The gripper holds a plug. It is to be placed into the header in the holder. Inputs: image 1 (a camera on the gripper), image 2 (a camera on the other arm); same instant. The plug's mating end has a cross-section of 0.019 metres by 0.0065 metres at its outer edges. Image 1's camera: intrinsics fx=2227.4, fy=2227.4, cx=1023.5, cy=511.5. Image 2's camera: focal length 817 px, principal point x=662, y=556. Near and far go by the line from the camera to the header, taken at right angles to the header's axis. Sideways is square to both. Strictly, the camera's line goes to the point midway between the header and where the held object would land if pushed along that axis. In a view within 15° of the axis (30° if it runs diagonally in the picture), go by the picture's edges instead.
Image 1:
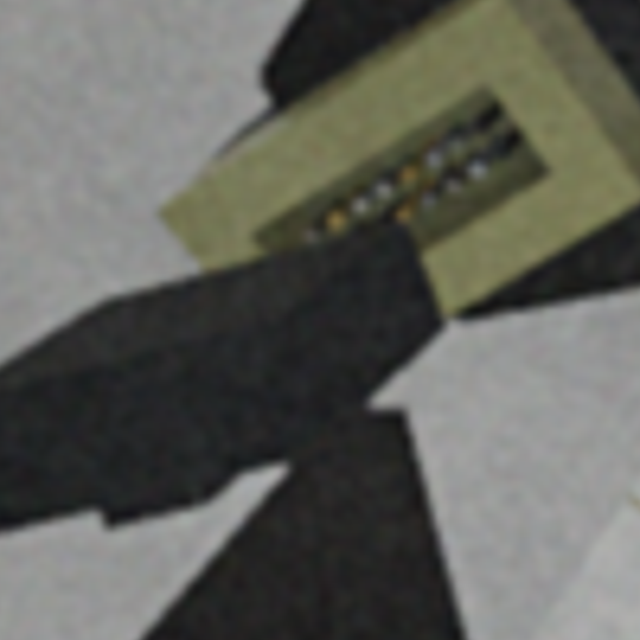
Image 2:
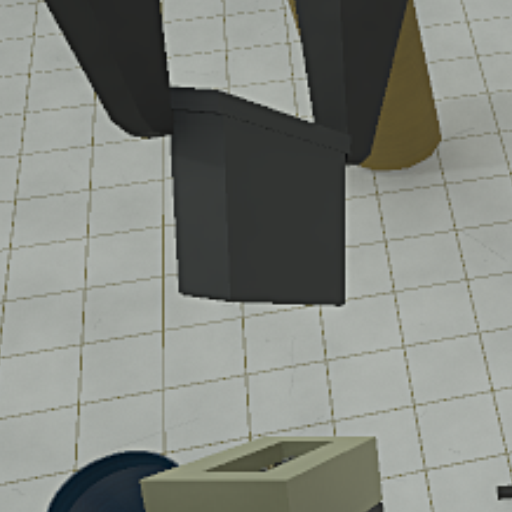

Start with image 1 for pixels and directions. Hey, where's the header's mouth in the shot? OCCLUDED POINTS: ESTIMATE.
x=399, y=204
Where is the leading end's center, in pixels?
x=276, y=311
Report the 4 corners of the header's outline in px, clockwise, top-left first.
x=248, y=234, x=486, y=82, x=554, y=173, x=317, y=319
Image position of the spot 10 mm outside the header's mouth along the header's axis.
x=353, y=263
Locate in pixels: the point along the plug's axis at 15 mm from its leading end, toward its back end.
x=156, y=402
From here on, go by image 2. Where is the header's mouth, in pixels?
x=273, y=455
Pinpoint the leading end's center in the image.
x=268, y=301
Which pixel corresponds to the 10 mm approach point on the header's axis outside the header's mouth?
x=261, y=370
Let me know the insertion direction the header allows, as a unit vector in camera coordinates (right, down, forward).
[0.00, 0.95, 0.30]
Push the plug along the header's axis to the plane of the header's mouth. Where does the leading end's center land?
x=289, y=452
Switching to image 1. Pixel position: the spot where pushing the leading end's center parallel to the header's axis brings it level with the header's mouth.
x=367, y=201
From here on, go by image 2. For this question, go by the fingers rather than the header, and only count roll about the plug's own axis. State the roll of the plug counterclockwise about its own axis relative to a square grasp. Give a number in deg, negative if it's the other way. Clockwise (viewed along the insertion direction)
+15
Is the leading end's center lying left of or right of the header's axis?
Right
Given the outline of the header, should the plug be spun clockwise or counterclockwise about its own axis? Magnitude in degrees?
Counterclockwise, 15°
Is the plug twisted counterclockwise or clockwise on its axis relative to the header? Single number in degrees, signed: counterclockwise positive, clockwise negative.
-15
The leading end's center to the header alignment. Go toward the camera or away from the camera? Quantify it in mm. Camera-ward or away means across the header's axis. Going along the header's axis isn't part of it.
Toward, 1.0 mm
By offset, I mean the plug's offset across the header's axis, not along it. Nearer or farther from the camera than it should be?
farther
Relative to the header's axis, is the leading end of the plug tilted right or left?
Left
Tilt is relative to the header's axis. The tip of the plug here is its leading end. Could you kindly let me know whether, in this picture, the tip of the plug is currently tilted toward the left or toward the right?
The tip is tilted toward the left.
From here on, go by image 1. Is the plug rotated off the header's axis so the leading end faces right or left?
Right
